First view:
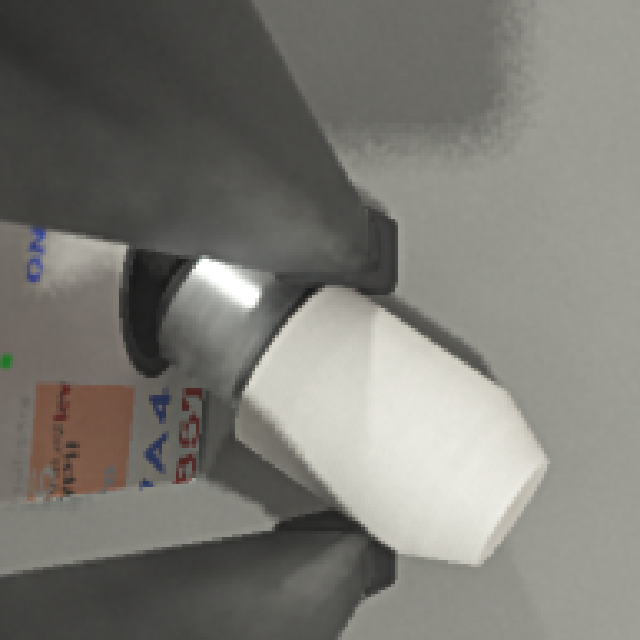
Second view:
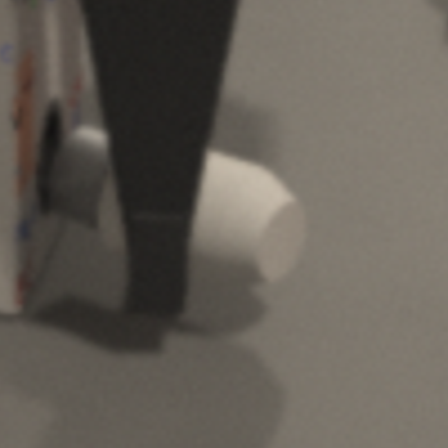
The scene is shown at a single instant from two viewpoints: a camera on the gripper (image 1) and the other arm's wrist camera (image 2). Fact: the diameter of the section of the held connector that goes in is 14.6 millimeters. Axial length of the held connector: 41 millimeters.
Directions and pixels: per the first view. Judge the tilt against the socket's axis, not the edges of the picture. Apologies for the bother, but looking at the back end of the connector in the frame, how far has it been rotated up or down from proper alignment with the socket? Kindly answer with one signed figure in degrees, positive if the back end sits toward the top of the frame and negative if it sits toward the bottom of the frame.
-27°

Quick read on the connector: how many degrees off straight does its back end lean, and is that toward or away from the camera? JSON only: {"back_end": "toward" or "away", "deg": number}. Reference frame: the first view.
{"back_end": "toward", "deg": 2}

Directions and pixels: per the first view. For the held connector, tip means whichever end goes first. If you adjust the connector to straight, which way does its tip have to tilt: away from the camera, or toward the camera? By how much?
Toward the camera, 2 degrees

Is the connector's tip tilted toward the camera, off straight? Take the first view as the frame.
No.

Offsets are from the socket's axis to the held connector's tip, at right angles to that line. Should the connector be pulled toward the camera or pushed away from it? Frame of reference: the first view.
pulled

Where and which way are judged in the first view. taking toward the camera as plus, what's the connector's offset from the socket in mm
-1.9 mm
